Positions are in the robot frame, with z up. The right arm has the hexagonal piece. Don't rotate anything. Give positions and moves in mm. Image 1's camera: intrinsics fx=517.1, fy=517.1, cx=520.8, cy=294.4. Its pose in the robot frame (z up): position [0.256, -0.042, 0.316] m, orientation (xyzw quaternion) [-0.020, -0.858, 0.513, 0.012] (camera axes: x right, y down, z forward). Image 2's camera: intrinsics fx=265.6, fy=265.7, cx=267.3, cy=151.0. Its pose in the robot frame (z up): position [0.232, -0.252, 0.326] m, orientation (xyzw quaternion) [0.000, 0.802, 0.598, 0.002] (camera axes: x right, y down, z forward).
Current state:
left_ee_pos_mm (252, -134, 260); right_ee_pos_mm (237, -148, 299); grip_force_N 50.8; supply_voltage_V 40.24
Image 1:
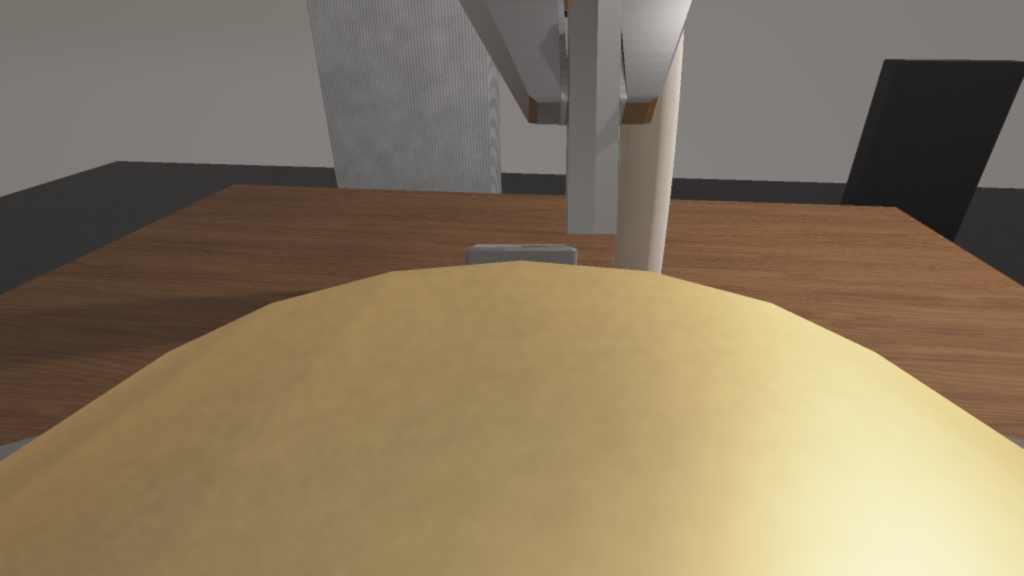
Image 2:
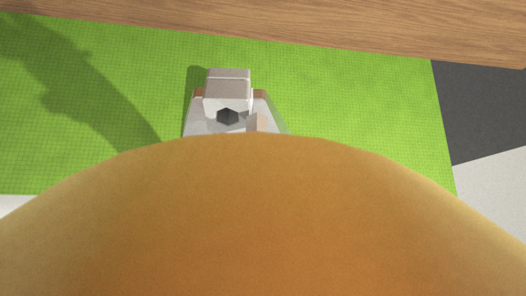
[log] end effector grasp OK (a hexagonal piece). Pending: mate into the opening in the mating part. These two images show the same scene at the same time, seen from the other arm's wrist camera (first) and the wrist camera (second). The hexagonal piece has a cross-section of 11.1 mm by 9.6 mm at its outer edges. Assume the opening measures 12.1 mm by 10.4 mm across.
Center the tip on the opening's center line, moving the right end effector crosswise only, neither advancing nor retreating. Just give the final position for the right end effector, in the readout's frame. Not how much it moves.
(251, -148, 299)
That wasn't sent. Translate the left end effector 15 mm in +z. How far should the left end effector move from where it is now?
(0, 0, 15)
